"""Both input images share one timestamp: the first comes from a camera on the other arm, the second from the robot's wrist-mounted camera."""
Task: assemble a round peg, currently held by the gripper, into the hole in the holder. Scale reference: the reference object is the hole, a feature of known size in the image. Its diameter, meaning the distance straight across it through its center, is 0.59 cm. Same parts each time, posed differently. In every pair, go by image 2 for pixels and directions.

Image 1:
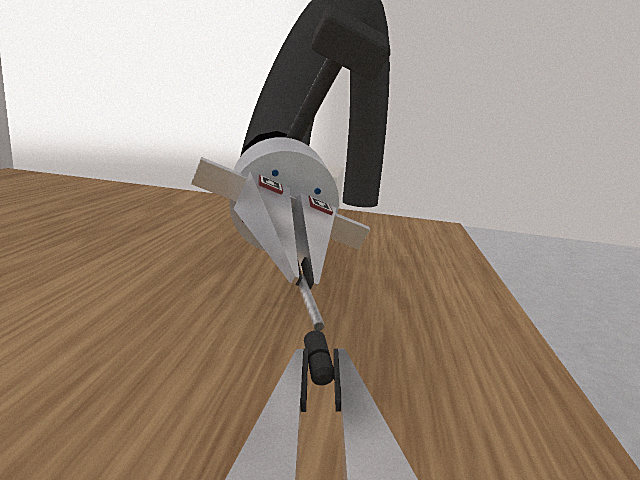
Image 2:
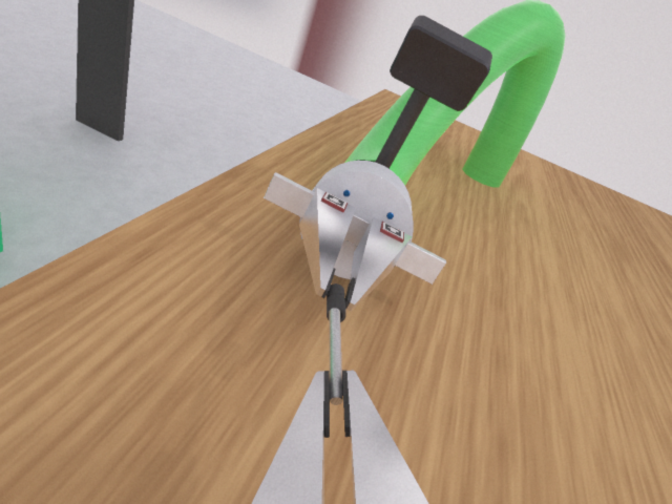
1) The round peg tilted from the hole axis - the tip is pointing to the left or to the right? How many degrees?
0°
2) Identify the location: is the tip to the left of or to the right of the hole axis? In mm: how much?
left, 1 mm
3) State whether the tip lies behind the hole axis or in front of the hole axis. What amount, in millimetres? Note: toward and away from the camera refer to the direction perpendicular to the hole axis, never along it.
in front, 4 mm
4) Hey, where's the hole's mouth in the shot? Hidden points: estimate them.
(336, 315)
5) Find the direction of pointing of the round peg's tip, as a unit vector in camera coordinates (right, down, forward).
[-0.02, -0.53, 0.85]

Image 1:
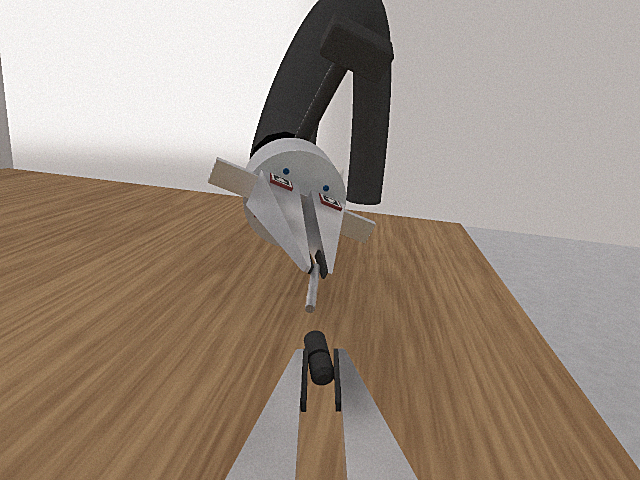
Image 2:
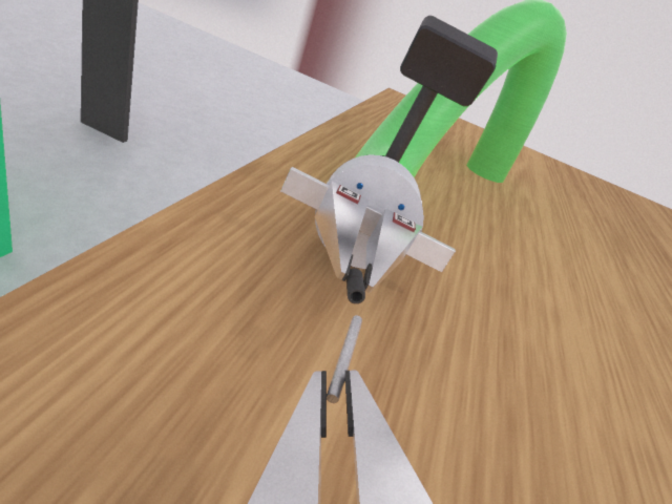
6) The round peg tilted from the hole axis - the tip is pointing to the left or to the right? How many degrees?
right, 14°
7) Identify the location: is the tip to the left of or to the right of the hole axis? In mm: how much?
left, 1 mm
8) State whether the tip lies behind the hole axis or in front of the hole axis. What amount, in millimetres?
in front, 1 mm
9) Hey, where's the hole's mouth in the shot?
(356, 296)
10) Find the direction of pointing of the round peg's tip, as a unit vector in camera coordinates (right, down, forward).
[0.22, -0.43, 0.87]

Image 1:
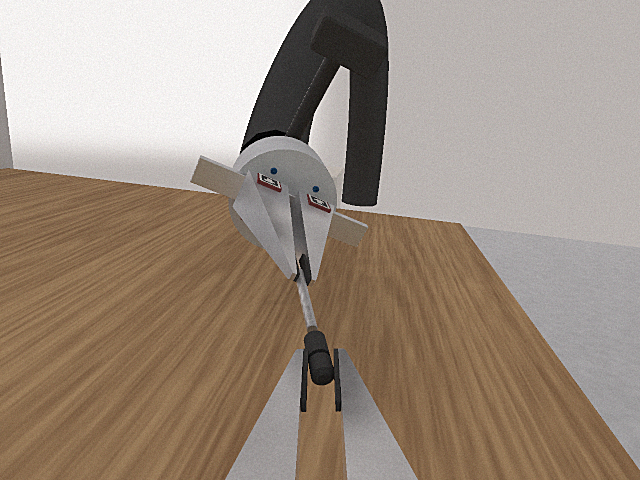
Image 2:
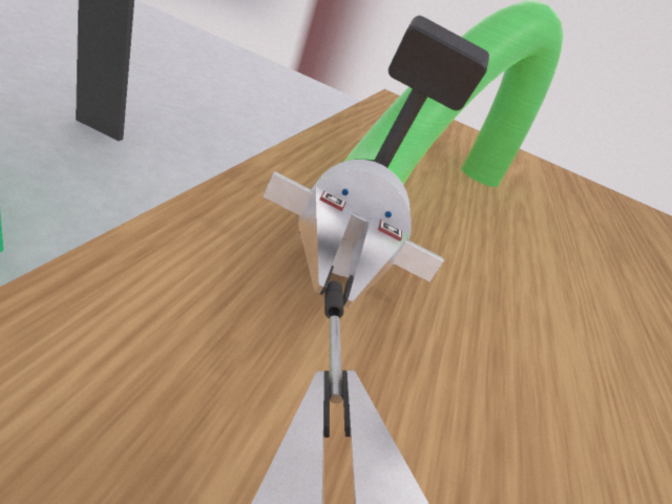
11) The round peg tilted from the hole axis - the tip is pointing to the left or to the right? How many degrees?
0°
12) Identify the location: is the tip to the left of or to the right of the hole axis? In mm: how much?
0 mm
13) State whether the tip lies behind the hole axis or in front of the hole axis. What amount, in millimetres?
0 mm
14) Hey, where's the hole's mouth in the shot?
(334, 312)
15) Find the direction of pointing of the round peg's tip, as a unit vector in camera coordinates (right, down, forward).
[-0.02, -0.43, 0.90]

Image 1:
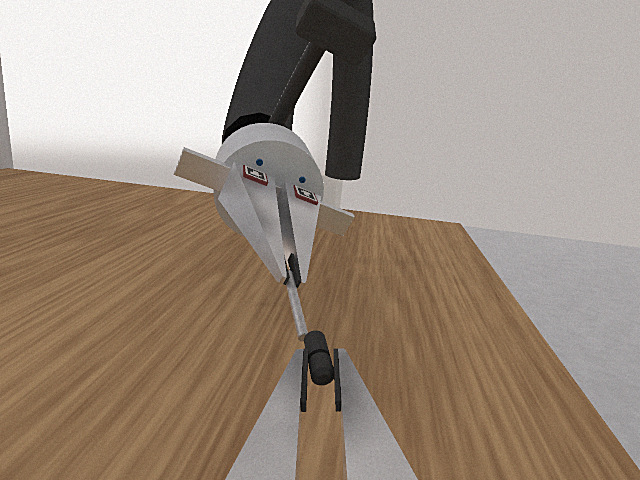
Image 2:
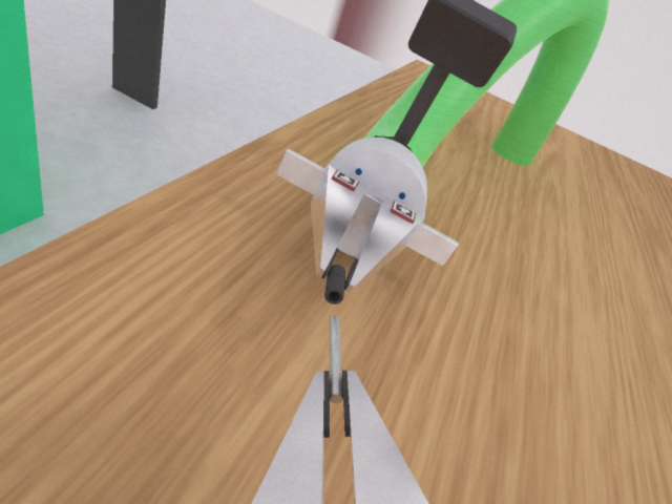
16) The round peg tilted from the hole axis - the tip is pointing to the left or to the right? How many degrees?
left, 4°
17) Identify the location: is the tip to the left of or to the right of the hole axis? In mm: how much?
right, 1 mm
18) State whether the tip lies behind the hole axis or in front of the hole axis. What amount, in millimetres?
behind, 7 mm
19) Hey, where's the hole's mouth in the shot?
(334, 296)
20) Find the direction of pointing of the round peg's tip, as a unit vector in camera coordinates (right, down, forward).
[-0.02, -0.43, 0.90]

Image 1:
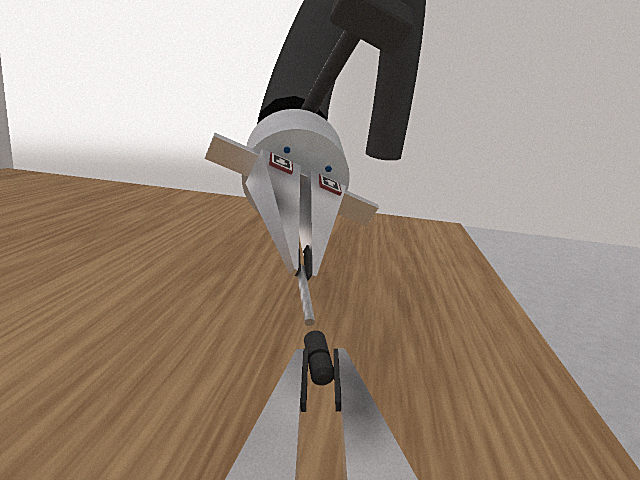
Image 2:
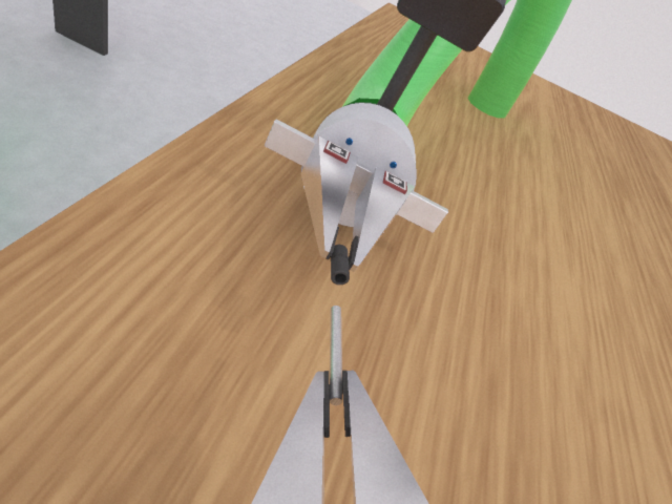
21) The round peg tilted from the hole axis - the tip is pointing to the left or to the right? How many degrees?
right, 1°
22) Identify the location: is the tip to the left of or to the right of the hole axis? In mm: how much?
left, 3 mm
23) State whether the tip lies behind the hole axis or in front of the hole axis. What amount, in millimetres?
behind, 4 mm
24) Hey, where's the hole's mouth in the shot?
(340, 278)
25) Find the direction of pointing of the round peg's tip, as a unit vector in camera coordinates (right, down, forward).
[0.00, -0.56, 0.83]
